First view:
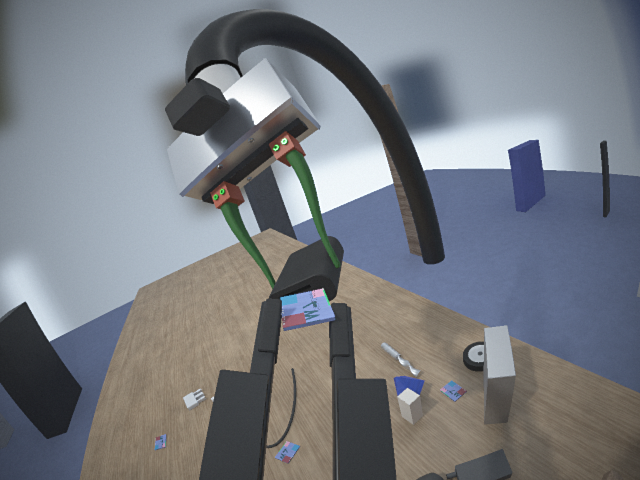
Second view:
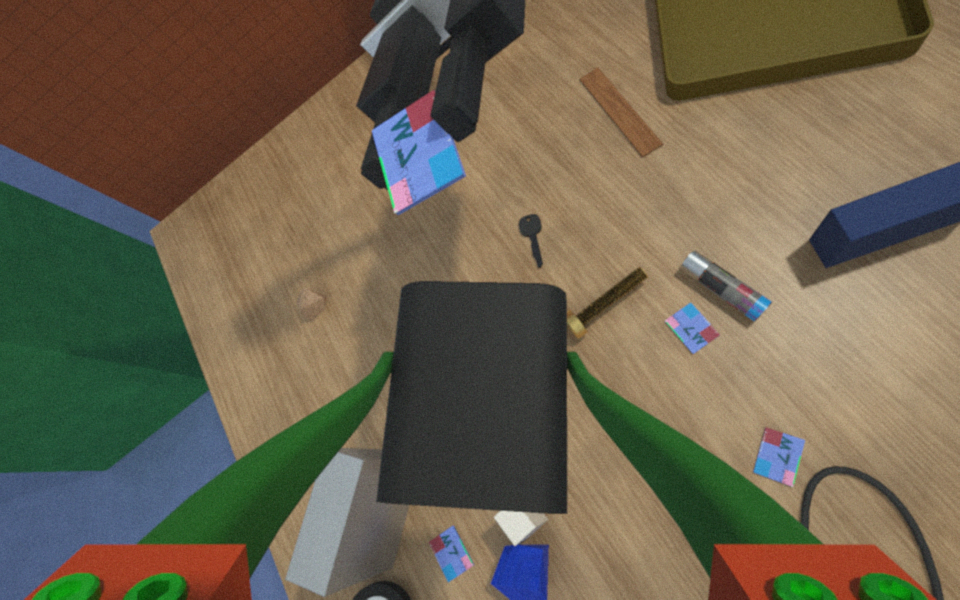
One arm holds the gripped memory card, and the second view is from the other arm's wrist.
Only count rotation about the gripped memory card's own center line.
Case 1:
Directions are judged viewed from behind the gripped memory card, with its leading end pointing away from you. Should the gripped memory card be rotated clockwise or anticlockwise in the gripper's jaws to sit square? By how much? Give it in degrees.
Clockwise, 14°
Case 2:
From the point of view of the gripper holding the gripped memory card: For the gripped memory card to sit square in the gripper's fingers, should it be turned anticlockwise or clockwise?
Clockwise
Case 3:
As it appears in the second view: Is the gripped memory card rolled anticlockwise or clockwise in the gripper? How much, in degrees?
Clockwise, 14°
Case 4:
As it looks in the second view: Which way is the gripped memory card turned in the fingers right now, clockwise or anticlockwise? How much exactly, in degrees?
Clockwise, 14°
